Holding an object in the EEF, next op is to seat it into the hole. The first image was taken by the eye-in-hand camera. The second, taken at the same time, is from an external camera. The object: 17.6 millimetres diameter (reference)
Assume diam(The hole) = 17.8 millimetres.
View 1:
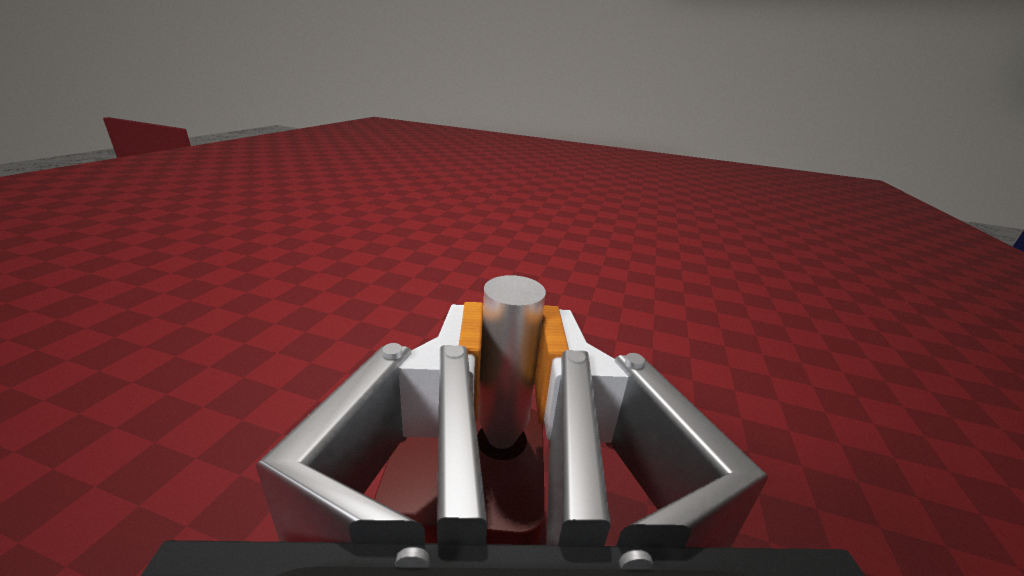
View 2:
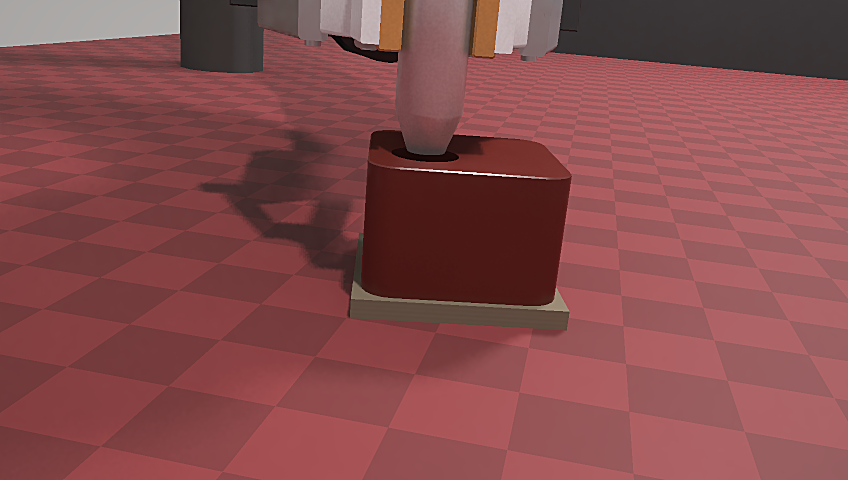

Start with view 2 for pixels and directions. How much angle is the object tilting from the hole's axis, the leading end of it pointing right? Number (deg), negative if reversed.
0
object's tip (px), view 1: [501, 437]
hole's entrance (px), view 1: [501, 439]
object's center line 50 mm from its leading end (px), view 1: [512, 316]
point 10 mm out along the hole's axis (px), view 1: [503, 418]
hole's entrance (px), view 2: [425, 154]
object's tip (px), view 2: [425, 151]
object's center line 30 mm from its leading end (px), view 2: [435, 31]
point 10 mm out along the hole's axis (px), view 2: [428, 116]
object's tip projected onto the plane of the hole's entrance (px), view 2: [425, 154]
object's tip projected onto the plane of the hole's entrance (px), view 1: [501, 439]
